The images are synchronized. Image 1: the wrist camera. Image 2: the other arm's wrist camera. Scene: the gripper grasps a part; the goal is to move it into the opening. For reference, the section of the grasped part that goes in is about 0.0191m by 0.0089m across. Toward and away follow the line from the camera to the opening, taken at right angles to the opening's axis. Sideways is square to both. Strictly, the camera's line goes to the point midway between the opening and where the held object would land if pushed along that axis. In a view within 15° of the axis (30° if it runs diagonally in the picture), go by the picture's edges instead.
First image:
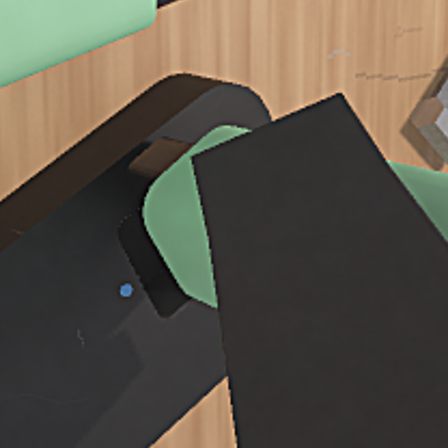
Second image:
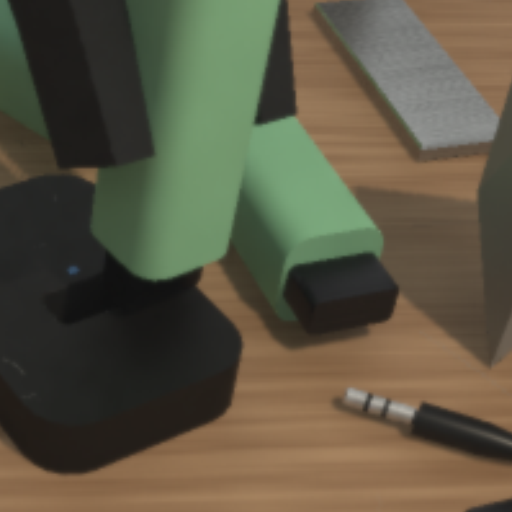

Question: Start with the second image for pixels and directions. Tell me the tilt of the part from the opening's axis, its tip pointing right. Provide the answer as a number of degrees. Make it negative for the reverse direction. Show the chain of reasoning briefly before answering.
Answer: Tip at (151, 285)
50 mm back along its center line: (190, 45)
If it were straight, that would be at (180, 47)
The difference has a component of 9.7 px right
At about 6.09 px/mm, that's 9.7 / 6.09 = 1.6 mm
Its back end leans asin(1.6 / 50) = 2° that way, so its tip points left
Final answer: -2

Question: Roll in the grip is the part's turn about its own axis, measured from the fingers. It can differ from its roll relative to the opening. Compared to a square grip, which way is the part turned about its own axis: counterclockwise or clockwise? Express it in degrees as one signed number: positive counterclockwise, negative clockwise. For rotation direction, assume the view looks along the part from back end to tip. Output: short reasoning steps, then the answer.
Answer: Across its tip, its midline runs from (112, 300) to (188, 271)
Square in the fingers, that would run from (111, 298) to (189, 272)
So it's rolled about 3° counterclockwise
Final answer: 3

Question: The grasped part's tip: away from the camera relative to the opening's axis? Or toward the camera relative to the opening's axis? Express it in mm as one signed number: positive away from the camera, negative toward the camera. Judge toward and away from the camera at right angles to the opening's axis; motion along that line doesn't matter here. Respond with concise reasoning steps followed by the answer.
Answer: The second image: tip at (151, 285), opening at (94, 294)
The first image: tip at (169, 197), opening at (161, 259)
Let g be the gap along the axis, d the offset away from the second image's camera, and s the offset to the right in the second image
s ≈ 10.6 mm
In the second image it looks 2.7 mm out along the axis: 0.77 g + 0.64 d - 0.02 s = 2.7
In the first image it looks -2.8 mm out along the axis: 0.64 g - 0.71 d - 0.28 s = -2.8
Solving: g = 2.3 mm, d = 1.8 mm
Final answer: 1.8

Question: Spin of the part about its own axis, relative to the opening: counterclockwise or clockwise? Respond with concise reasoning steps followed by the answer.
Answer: Across its tip, its midline runs from (112, 300) to (188, 271)
Matched to the opening, that would run from (111, 298) to (189, 272)
So it's rolled about 3° counterclockwise
Final answer: counterclockwise

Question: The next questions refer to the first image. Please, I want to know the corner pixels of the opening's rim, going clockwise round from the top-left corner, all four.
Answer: (115, 229), (159, 192), (205, 287), (163, 324)

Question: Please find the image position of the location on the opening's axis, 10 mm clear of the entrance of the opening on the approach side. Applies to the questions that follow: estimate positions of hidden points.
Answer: (200, 277)

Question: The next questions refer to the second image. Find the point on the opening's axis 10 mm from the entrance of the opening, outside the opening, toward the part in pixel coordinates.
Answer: (98, 253)

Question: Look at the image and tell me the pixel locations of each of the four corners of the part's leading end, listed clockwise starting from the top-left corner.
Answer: (99, 287), (175, 259), (201, 283), (125, 313)

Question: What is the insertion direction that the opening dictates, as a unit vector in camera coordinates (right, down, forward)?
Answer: [-0.04, 0.65, 0.75]

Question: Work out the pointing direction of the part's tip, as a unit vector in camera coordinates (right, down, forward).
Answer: [-0.08, 0.66, 0.74]

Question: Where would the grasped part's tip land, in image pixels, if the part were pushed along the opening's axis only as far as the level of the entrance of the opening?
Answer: (149, 294)

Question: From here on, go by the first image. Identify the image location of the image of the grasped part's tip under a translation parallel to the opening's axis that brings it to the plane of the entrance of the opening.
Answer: (161, 194)

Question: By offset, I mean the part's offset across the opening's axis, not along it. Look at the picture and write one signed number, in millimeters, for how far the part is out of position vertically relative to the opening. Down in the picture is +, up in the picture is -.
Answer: -9.4 mm

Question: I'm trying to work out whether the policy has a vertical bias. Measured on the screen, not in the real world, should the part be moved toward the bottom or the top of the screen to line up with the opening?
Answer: Bottom
